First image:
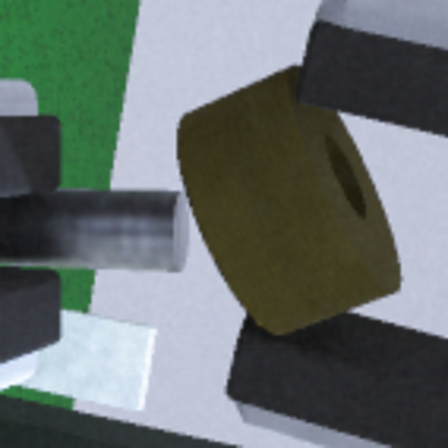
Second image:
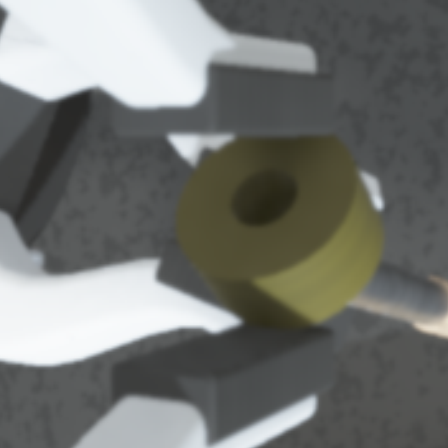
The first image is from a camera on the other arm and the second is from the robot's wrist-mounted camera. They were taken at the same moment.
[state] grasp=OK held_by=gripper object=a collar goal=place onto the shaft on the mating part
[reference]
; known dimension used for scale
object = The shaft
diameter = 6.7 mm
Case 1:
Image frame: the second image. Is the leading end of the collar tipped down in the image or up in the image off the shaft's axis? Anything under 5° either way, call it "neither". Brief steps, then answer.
Leading end at [296, 250]
10 mm back along its center line: [263, 196]
If it were straight, that would be at [254, 235]
The difference has a component of 41.1 px up in the image
At about 10.09 px/mm, that's 41.1 / 10.09 = 4.1 mm
Its back end leans asin(4.1 / 10) = 24° that way, so its leading end points down in the image
Answer: Down
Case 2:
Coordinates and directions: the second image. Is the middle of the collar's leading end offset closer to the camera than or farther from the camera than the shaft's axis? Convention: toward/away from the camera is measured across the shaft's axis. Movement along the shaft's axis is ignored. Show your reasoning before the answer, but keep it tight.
The second image: leading end at [296, 250], shaft at [303, 260]
The first image: leading end at [233, 222], shaft at [181, 231]
Let g be the gap along the axis, d the offset away from the second image's camera, and s the offset downward in the second image
s ≈ -0.7 mm
In the second image it looks 1.0 mm out along the axis: 0.44 g + 0.9 d + 0.01 s = 1.0
In the first image it looks 4.2 mm out along the axis: 0.98 g - 0.19 d + 0.02 s = 4.2
Solving: g = 4.1 mm, d = -0.9 mm
Answer: Closer
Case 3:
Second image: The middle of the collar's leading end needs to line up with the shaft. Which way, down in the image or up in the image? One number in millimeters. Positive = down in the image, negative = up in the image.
0.7
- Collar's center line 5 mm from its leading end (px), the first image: [289, 199]
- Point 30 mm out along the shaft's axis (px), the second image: [159, 211]
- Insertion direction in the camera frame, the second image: [0.43, 0.26, 0.86]
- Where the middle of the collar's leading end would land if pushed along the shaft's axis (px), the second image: [312, 256]
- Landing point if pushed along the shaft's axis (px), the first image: [183, 221]
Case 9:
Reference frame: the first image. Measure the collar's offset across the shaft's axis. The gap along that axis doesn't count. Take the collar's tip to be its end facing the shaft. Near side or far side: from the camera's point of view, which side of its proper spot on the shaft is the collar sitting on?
Far side
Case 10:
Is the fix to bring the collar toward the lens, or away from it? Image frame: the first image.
Toward the lens, 0.8 mm.
